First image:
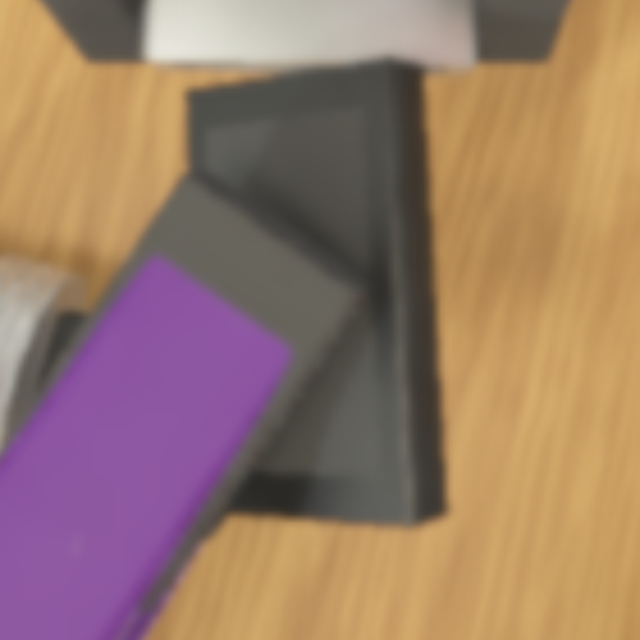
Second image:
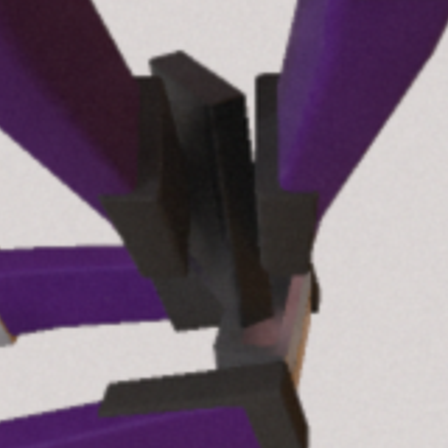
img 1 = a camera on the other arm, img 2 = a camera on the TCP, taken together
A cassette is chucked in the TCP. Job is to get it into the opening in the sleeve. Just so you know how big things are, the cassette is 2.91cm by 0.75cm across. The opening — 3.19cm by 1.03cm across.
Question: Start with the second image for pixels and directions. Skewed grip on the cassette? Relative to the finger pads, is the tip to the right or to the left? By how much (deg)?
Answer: 5 degrees right
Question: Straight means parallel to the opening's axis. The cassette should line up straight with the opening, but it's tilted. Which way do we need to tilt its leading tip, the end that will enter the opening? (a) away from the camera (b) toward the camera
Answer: a
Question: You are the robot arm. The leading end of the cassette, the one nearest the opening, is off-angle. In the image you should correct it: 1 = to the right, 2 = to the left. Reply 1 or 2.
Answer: 2
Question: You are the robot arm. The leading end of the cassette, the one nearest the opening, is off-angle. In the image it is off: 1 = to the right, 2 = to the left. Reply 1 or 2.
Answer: 1
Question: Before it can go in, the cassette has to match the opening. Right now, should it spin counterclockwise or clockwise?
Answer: clockwise
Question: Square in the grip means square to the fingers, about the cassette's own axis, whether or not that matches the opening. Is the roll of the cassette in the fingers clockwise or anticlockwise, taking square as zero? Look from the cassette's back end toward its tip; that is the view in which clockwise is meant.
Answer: Anticlockwise
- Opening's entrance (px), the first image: (311, 68)
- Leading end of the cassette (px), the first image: (300, 76)
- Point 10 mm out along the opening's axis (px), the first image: (309, 153)
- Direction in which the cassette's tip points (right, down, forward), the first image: [-0.05, -0.99, 0.10]
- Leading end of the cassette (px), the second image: (229, 289)
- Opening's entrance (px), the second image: (264, 294)
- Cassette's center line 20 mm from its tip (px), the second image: (215, 208)
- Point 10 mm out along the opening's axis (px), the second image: (262, 257)
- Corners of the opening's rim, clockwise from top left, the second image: (254, 248), (298, 251), (276, 346), (226, 342)
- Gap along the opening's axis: 1.6 mm
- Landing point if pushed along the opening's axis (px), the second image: (229, 295)
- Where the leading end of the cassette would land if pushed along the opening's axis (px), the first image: (300, 61)
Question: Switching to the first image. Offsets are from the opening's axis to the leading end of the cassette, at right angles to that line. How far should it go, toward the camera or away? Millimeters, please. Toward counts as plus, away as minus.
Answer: -7.5 mm
